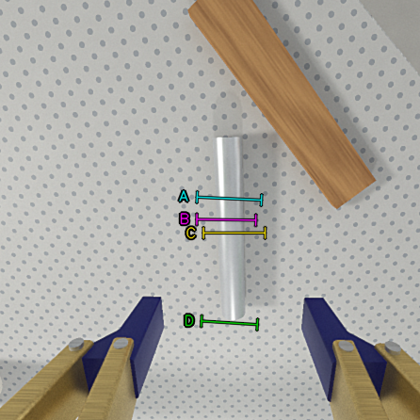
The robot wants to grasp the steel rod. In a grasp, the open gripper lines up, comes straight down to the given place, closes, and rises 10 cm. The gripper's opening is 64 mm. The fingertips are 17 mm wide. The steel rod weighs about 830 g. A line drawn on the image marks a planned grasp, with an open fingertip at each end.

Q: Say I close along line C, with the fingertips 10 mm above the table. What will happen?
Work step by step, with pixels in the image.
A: Open fingertips: (203, 232) and (265, 232)
Way in: clear.
The fingers overlap it by 17 mm from their tips.
Width at the pads: 26 mm
Once gripped, the pads press on it head-on.
Weight: about 830 g
Center of mass: (230, 234), 0 mm horizontally from the middle of where it's gripped
The pads can hold that.
Answer: It's held firmly, and lifts cleanly.
